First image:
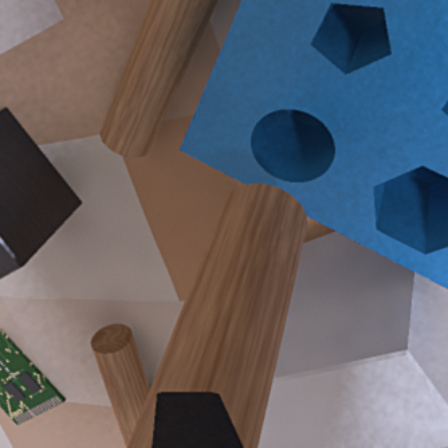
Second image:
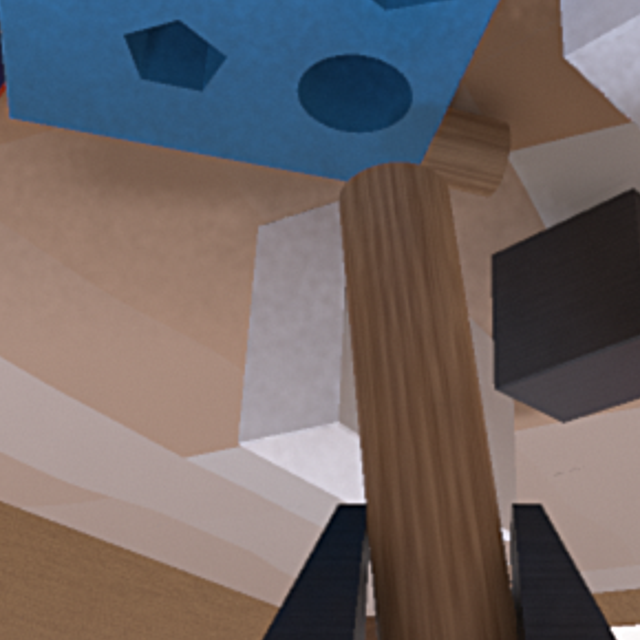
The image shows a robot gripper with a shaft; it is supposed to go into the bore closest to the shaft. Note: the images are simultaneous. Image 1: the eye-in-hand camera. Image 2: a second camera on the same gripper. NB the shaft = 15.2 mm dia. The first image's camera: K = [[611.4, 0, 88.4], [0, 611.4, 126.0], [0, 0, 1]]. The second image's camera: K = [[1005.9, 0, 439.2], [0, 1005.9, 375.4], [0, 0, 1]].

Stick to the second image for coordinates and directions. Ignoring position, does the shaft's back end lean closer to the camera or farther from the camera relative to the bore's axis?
closer
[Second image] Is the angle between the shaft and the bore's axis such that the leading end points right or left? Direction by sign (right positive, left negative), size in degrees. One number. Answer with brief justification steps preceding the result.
Leading end at (394, 199)
50 mm back along its center line: (436, 547)
If it were straight, that would be at (385, 558)
The difference has a component of 49.5 px right
At about 8.76 px/mm, that's 49.5 / 8.76 = 5.7 mm
Its back end leans asin(5.7 / 50) = 7° that way, so its leading end points left
Final answer: -7
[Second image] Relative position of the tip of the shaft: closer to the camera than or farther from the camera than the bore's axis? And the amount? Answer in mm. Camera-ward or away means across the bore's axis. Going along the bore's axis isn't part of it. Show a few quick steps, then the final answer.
The second image: leading end at (394, 199), bore at (355, 95)
The first image: leading end at (264, 216), bore at (291, 146)
Let g be the gap along the axis, d the offset away from the second image's camera, and s the offset to the right in the second image
s ≈ 5.9 mm
In the second image it looks 13.3 mm out along the axis: 0.75 g + 0.66 d - 0.02 s = 13.3
In the first image it looks 1.0 mm across the axis (right is positive): -0.98 d + 0.18 s = 1.0
Solving: g = 17.8 mm, d = 0.1 mm
Final answer: 0.1 mm farther
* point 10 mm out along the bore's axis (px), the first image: (280, 170)
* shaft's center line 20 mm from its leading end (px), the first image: (239, 296)
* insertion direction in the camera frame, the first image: [0.47, -0.42, 0.78]
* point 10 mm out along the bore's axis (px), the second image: (352, 151)
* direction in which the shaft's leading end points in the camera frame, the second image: [-0.12, -0.87, 0.48]
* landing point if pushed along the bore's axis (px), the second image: (396, 98)
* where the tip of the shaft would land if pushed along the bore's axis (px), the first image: (285, 171)
